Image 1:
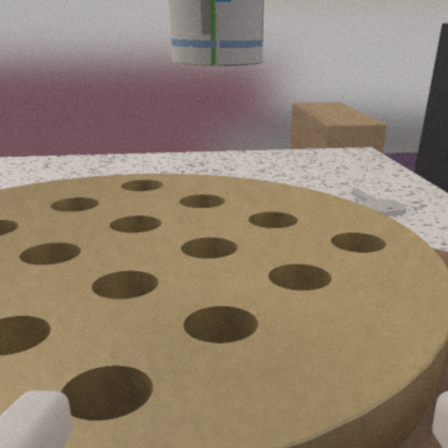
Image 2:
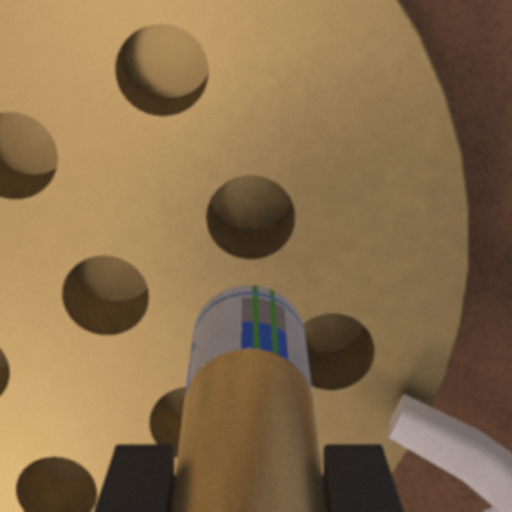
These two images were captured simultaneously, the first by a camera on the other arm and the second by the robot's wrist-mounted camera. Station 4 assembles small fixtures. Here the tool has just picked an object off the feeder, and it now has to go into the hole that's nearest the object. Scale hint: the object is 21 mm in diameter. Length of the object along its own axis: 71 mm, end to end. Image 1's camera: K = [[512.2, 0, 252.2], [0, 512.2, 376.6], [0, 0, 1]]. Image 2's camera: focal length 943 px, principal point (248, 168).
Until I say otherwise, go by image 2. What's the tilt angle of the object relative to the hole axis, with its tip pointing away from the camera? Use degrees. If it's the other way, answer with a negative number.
0.0

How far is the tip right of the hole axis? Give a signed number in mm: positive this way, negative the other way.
-0.5

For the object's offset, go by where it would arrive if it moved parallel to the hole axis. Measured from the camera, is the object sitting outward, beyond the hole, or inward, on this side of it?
Inward

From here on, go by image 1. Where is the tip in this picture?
(217, 62)

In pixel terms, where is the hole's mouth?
(220, 323)

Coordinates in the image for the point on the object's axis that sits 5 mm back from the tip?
(217, 36)

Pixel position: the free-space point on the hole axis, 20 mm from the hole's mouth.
(219, 262)

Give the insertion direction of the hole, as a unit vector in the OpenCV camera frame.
[-0.01, 0.81, 0.58]

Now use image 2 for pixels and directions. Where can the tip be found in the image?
(248, 335)

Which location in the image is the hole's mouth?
(250, 217)

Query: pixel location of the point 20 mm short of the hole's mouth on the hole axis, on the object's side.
(250, 246)

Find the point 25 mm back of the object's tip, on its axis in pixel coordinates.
(248, 405)

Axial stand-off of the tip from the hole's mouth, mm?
69.3 mm

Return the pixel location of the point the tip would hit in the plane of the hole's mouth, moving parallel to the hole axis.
(248, 213)

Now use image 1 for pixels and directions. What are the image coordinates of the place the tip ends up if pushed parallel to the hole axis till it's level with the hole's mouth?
(224, 322)
